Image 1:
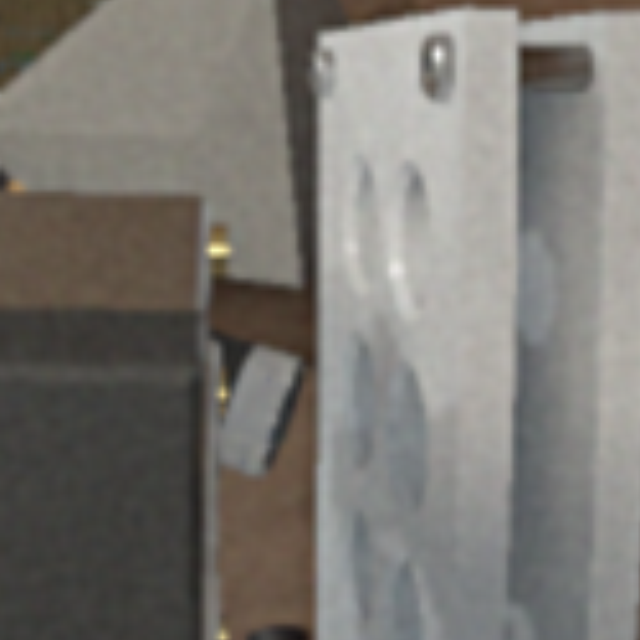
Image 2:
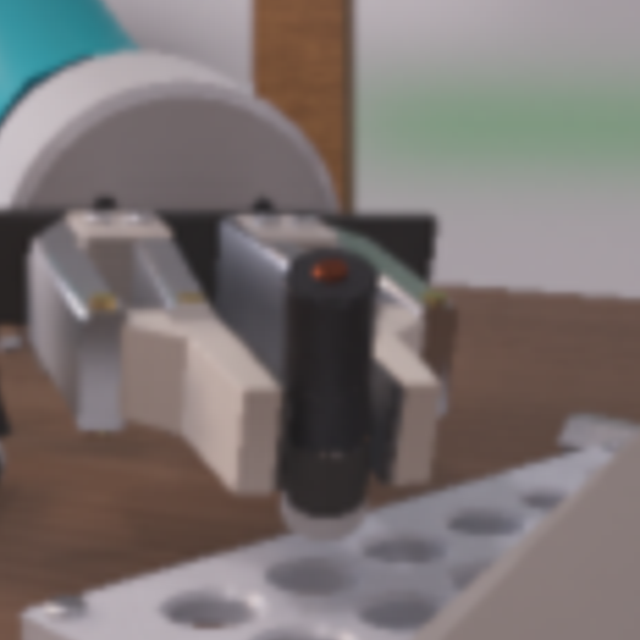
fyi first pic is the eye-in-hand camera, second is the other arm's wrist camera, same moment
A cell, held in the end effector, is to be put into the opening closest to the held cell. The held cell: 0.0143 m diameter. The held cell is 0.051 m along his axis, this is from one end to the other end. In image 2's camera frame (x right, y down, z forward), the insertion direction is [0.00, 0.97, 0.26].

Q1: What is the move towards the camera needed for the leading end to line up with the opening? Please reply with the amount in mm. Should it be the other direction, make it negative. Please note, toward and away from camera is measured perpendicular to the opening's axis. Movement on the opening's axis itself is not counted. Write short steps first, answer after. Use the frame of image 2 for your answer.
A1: Image 2: leading end at [324, 512], opening at [314, 575]
Image 1: leading end at [285, 420], opening at [405, 439]
Let g be the gap along the axis, d the offset away from image 2's camera, and s the offset to the right in image 2
s ≈ 1.7 mm
In image 2 it looks 10.6 mm out along the axis: 0.94 g + 0.35 d = 10.6
In image 1 it looks -2.7 mm across the axis (down is positive): 0.83 d + 0.56 s = -2.7
Solving: g = 12.9 mm, d = -4.4 mm
Answer: -4.4

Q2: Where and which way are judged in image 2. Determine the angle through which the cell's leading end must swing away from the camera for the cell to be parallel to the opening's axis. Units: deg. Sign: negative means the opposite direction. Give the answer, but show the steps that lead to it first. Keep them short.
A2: If it were straight, the cell would be seen about 72° from end-on
It's seen about 44° from end-on
Its back end leans 72 - 44 = 28° closer to the camera, so its leading end points farther from the camera
Answer: -28
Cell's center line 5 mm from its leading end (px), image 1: [244, 406]
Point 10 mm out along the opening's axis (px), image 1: [319, 443]
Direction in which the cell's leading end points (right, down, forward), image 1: [0.93, 0.31, -0.19]
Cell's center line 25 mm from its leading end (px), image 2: [327, 402]
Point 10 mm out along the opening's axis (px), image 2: [314, 520]
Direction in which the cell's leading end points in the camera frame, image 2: [-0.03, 0.73, 0.68]
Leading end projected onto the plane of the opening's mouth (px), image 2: [324, 584]
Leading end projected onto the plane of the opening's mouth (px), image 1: [395, 416]

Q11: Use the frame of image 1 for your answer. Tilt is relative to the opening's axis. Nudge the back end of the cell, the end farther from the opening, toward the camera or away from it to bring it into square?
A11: Toward the camera
